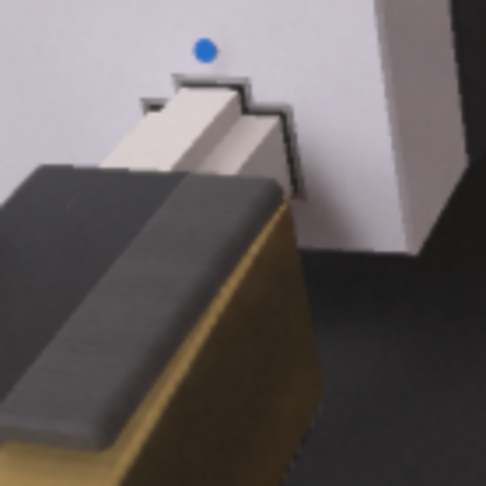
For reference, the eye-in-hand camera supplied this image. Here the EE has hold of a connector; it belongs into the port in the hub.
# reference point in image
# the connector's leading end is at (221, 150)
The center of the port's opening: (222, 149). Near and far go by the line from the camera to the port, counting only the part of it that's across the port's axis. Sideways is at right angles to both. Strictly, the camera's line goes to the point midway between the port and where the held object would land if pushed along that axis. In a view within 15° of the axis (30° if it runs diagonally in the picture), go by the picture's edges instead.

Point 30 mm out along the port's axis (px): (63, 344)
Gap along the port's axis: 0.2 mm
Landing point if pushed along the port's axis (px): (222, 149)
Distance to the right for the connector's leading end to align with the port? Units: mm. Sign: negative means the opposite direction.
0.0
